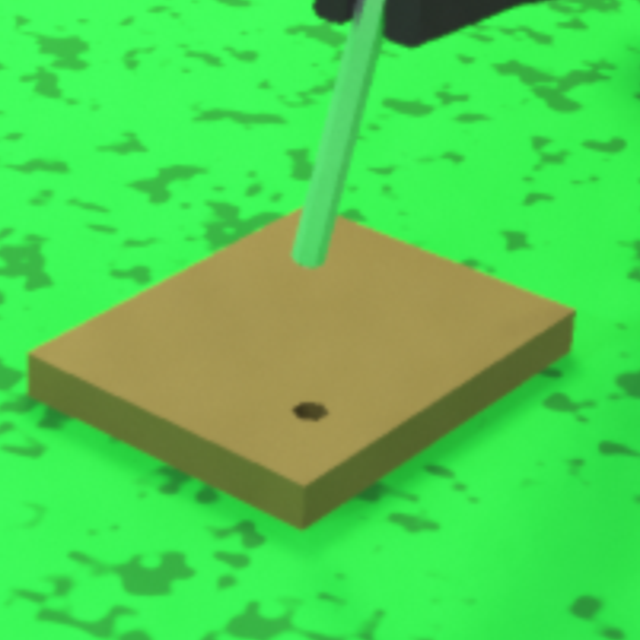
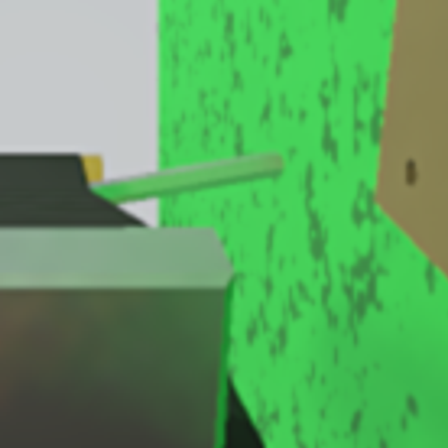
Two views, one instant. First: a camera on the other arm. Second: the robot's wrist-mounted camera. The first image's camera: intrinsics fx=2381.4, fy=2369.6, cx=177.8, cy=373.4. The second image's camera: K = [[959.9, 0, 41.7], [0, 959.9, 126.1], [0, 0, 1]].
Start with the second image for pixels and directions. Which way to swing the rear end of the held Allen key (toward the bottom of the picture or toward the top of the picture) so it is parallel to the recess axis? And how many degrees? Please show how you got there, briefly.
Leading end at (280, 163)
30 mm back along its center line: (117, 191)
If it were straight, that would be at (112, 163)
The difference has a component of 28.1 px toward the bottom of the picture
At about 5.66 px/mm, that's 28.1 / 5.66 = 5.0 mm
Its rear end leans asin(5.0 / 30) = 10° that way, so its leading end points toward the top of the picture
Answer: Up, 10°
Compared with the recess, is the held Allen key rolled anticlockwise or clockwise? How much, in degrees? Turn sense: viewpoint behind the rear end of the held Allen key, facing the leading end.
Can't tell exactly from this view: probably between 22° clockwise and 16° anticlockwise. A closer look or another angle would help.
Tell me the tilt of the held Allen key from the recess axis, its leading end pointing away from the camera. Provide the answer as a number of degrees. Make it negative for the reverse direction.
5
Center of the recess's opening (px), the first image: (310, 411)
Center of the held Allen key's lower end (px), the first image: (307, 261)
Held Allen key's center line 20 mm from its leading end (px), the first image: (340, 133)
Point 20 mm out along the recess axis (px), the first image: (316, 290)
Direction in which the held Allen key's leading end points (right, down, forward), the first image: [-0.20, 0.85, 0.49]
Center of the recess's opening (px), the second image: (411, 172)
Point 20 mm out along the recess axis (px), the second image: (300, 173)
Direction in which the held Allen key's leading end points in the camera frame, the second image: [0.98, -0.16, 0.11]
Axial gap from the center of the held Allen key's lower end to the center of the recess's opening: 23.8 mm
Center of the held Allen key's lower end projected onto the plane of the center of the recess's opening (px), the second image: (412, 162)
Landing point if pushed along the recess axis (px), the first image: (300, 406)
